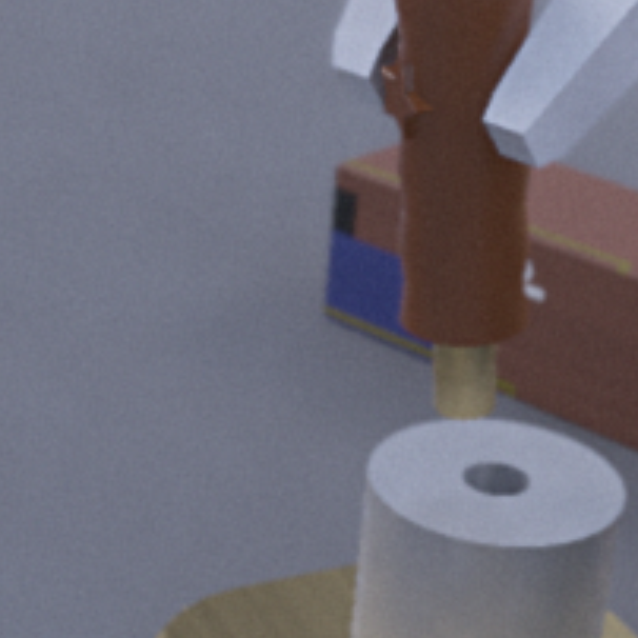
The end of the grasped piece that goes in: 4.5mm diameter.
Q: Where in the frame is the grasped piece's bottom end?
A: [465, 406]
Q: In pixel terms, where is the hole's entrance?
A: [496, 478]
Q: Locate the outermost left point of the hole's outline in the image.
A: [462, 474]
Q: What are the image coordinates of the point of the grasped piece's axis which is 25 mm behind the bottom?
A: [464, 76]
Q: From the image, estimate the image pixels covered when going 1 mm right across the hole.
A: 13.5
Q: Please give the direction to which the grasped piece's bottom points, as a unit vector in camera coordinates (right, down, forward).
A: [0.00, 0.87, 0.50]
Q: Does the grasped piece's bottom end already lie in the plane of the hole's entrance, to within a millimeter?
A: no
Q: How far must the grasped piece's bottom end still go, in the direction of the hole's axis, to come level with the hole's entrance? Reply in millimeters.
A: 6 mm
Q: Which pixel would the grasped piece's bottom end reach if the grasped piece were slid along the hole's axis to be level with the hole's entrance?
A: [456, 474]
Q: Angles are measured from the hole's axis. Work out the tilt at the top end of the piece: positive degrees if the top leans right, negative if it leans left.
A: -6°
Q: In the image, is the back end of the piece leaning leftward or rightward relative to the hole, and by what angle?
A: Leftward, 6°
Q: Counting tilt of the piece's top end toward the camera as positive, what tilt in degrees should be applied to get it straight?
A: -3°
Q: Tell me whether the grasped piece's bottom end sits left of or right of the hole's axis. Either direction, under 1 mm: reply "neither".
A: left
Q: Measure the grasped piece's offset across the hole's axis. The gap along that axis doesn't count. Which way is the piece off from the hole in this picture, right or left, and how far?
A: Left, 3 mm
